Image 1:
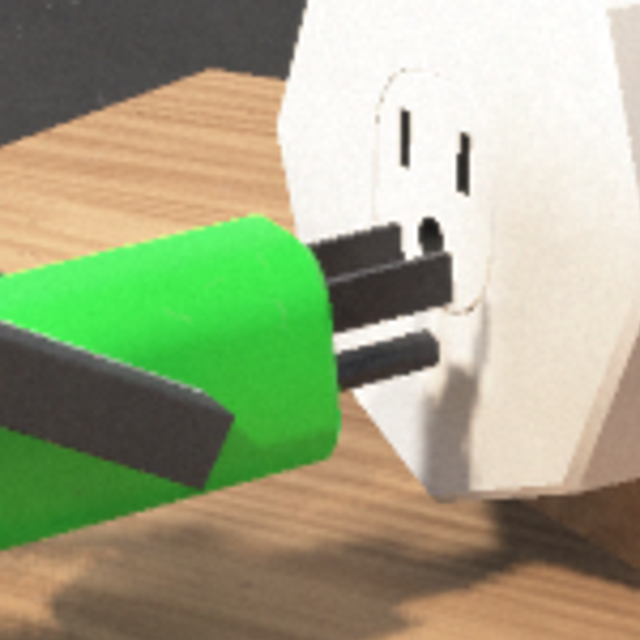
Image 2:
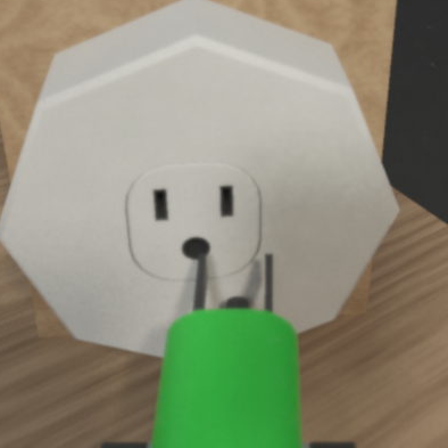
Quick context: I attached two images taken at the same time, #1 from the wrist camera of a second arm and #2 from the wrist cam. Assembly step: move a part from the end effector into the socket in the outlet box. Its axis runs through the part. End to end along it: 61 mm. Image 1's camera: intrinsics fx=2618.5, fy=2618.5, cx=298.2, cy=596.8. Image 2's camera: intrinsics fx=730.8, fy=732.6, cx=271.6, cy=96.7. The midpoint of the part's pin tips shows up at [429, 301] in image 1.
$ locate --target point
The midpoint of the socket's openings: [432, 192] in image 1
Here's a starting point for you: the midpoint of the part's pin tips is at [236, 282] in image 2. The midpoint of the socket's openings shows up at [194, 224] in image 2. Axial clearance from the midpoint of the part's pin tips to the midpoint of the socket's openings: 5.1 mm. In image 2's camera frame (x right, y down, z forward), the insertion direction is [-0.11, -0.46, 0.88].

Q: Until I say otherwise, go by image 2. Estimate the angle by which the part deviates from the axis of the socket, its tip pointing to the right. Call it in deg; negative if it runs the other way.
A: 6
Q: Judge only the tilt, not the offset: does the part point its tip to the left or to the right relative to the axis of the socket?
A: right
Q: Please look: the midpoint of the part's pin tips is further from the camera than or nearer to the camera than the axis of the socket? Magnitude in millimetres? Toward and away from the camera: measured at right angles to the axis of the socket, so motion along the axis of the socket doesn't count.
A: further, 11 mm
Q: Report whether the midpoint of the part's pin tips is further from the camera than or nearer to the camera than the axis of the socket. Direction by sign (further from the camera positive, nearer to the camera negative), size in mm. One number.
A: 11
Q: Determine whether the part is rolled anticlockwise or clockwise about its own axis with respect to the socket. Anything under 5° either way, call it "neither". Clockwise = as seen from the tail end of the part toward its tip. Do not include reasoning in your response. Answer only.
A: neither
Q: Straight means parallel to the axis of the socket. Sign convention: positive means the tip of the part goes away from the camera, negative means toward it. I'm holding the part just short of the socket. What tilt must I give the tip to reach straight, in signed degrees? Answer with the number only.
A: 6
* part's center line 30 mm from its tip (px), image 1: [200, 361]
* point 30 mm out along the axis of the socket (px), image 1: [216, 227]
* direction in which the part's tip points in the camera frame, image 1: [0.90, -0.27, 0.34]
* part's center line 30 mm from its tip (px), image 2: [230, 422]
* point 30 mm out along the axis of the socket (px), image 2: [198, 339]
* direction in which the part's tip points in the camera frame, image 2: [0.00, -0.56, 0.83]
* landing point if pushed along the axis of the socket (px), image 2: [234, 265]
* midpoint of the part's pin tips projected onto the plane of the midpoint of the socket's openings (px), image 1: [465, 295]
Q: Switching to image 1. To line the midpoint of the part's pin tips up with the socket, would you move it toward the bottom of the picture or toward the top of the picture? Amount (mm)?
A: up, 13 mm
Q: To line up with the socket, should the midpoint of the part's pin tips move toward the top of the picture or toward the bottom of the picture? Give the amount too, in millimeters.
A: up, 13 mm
